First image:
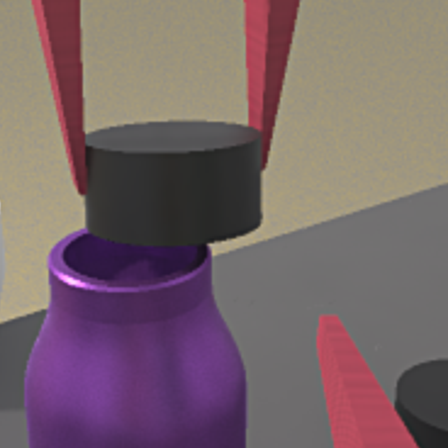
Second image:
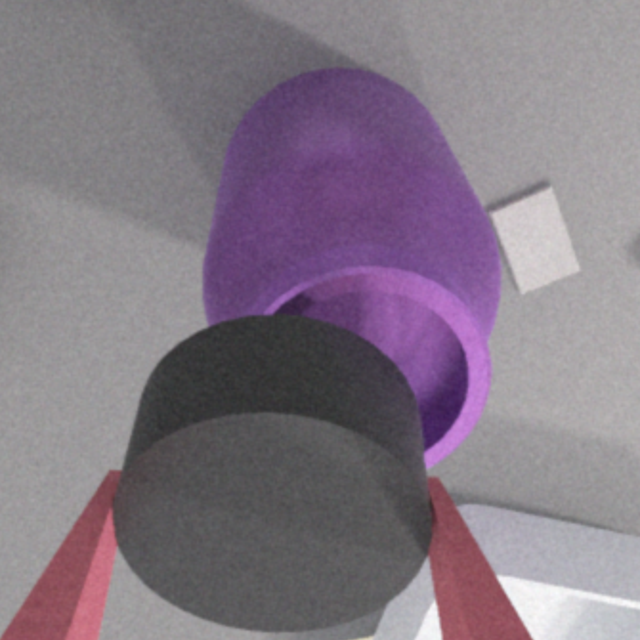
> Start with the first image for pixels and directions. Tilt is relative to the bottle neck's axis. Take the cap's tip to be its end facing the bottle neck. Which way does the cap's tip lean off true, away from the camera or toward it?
Toward

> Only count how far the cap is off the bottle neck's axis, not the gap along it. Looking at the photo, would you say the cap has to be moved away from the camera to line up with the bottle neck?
No

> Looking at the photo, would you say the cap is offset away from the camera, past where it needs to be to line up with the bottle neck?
Yes

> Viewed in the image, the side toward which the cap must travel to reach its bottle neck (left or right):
Left
